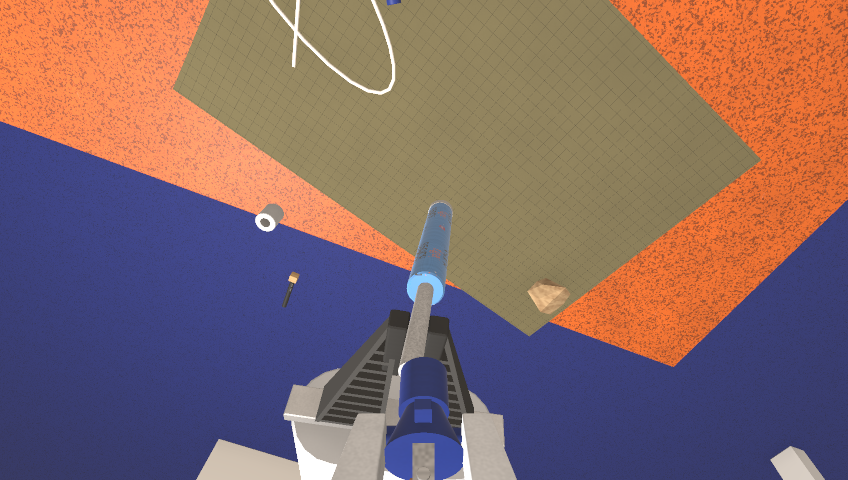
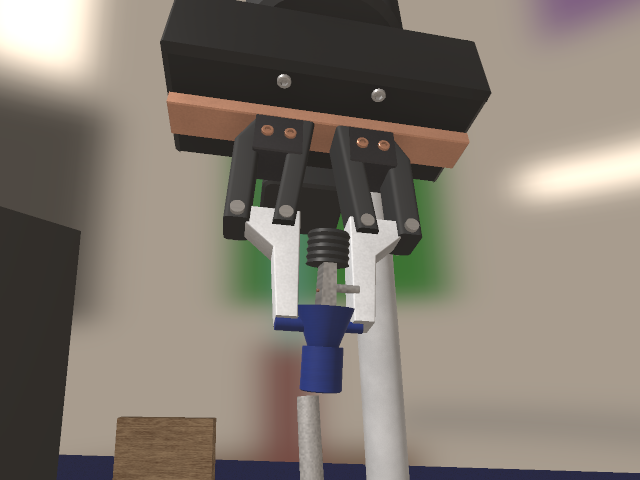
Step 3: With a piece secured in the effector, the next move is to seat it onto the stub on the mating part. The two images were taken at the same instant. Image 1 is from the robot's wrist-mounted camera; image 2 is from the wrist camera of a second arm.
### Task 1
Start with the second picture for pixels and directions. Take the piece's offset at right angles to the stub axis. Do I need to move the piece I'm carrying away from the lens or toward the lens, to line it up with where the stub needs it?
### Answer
I need to move it toward the lens.
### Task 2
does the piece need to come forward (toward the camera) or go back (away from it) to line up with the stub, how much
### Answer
forward, 2 mm
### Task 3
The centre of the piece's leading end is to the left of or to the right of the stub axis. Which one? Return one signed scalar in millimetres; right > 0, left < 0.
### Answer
4
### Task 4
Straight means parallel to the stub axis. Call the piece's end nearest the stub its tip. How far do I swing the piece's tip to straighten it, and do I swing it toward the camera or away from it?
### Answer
10°, toward the camera
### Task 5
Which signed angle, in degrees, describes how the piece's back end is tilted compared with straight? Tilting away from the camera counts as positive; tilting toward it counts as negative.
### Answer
-10°
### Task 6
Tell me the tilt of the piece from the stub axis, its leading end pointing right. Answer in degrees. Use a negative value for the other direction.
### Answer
-7
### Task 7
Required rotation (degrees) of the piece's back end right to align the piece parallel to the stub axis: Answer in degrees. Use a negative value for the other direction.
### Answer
-7
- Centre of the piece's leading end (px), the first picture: [423, 372]
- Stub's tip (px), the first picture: [409, 372]
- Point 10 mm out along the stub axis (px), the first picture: [404, 399]
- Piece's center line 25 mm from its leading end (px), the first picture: [423, 469]
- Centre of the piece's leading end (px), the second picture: [320, 390]
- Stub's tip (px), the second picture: [307, 396]
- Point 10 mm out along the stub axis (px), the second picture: [305, 358]
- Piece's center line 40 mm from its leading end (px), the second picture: [328, 249]
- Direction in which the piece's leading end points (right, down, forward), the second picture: [-0.06, 0.97, -0.24]
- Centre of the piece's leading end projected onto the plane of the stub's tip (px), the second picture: [320, 395]
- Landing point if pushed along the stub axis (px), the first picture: [424, 369]
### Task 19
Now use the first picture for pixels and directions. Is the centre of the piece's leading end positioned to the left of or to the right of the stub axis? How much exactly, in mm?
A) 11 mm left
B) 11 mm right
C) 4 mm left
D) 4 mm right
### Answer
D
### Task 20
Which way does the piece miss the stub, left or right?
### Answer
right
